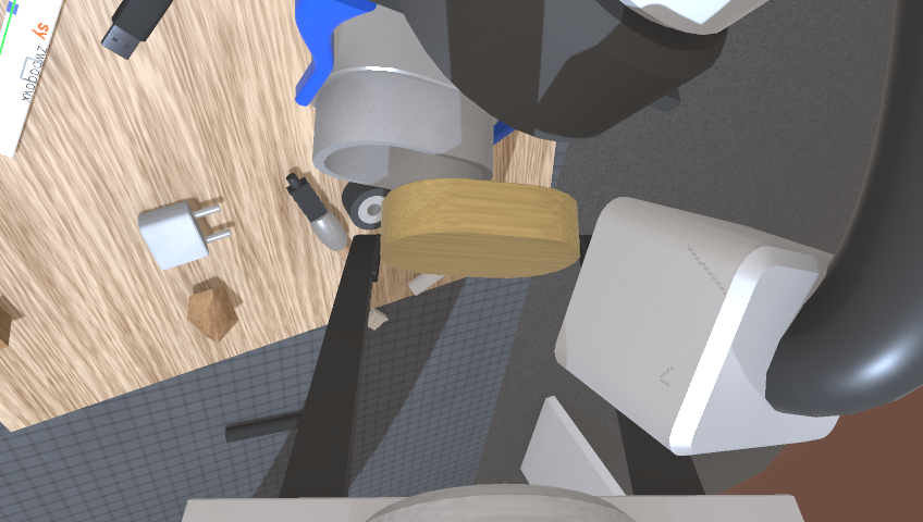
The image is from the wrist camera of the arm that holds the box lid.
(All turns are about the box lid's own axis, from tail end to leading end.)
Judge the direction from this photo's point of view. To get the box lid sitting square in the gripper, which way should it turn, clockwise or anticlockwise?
anticlockwise
